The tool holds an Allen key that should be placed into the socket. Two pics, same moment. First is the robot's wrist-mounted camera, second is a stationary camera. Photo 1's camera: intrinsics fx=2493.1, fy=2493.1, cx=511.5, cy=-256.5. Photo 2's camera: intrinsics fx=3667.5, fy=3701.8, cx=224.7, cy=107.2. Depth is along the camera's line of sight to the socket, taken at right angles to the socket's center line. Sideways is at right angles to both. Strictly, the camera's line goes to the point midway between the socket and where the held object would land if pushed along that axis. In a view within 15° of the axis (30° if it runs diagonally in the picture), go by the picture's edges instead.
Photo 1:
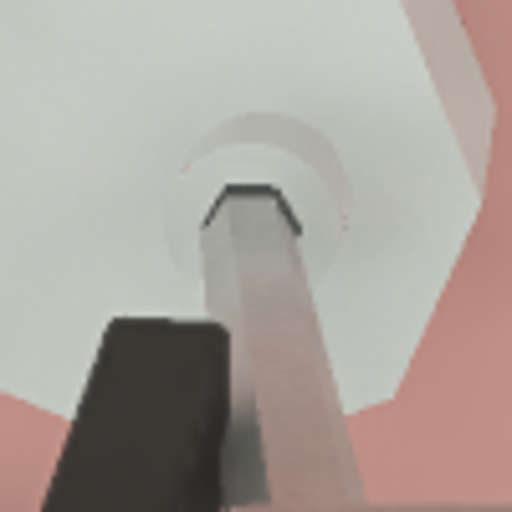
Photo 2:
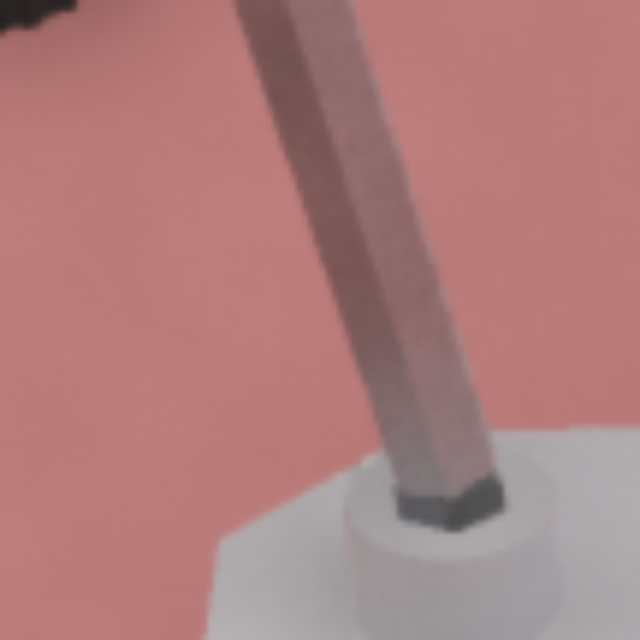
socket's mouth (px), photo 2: [449, 497]
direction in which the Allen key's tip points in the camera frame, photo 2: [0.29, 0.82, 0.49]

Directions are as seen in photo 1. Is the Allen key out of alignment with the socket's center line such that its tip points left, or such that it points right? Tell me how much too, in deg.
left, 6°

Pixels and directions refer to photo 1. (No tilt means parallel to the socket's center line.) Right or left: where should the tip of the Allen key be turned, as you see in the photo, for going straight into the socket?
right
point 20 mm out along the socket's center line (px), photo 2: [434, 207]

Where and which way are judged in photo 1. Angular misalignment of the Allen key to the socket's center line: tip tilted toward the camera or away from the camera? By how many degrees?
away, 11°

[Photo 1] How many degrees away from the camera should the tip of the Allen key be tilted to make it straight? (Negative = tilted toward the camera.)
-11°
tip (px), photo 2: [447, 469]
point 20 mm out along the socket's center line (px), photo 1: [208, 333]
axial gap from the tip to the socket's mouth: 2 mm
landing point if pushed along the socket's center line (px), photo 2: [449, 497]
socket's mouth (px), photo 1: [251, 228]
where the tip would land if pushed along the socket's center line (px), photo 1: [252, 228]

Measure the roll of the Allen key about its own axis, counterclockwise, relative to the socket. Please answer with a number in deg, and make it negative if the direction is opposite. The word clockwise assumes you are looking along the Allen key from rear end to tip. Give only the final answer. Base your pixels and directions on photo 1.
-2
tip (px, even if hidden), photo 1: [248, 237]

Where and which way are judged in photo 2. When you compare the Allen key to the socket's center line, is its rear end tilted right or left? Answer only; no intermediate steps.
left

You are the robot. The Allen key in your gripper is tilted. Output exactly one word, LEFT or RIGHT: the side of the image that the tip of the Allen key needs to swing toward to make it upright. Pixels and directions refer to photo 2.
LEFT
